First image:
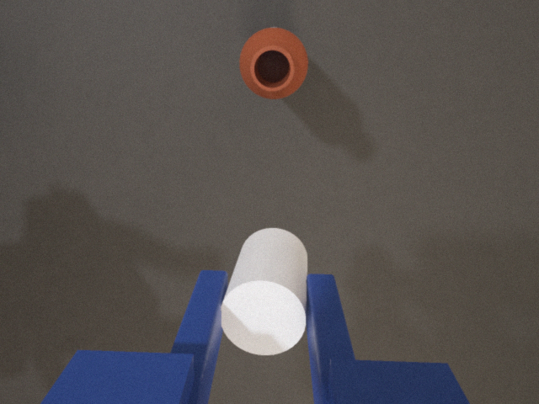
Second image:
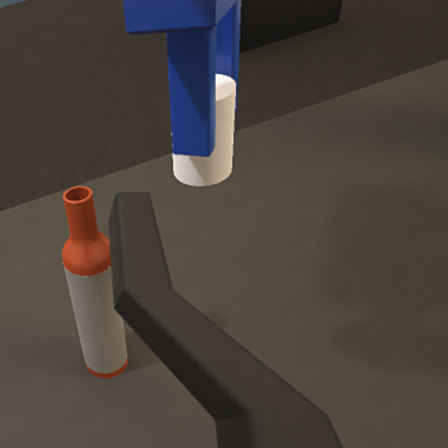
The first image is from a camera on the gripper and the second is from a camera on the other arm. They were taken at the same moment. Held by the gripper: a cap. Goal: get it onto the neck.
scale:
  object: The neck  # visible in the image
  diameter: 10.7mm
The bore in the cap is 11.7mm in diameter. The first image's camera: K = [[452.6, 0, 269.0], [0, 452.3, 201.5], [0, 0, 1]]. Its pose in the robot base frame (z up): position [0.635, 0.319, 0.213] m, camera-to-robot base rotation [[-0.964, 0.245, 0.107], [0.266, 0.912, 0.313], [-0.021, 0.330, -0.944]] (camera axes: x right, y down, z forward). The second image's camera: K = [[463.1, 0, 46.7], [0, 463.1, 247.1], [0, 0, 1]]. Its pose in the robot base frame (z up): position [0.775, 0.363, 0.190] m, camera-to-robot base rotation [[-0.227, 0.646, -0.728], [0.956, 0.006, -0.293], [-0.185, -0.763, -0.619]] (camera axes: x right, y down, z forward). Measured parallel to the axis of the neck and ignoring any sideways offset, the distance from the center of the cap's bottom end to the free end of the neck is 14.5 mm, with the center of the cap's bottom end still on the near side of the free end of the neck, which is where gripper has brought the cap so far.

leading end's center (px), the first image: (273, 258)
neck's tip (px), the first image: (272, 69)
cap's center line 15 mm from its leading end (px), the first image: (267, 290)
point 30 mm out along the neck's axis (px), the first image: (269, 78)
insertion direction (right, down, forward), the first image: [0.02, -0.33, 0.94]
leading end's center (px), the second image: (202, 170)
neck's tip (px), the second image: (77, 194)
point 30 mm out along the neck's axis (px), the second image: (63, 116)
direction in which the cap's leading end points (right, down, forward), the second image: [0.22, 0.72, 0.66]
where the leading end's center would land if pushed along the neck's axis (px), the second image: (201, 209)
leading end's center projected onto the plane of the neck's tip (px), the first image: (274, 235)
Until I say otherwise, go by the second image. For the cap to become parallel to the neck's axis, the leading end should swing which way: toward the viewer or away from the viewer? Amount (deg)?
4° toward
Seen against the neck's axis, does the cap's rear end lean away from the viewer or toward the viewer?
toward
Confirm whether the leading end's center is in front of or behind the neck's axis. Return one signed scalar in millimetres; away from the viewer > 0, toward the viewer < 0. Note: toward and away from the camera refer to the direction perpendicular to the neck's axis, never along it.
-16.4
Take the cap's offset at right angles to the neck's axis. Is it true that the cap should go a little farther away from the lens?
Yes
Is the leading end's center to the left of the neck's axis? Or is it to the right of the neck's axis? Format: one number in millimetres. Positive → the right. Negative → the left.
40.3
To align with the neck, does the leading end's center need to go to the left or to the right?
left
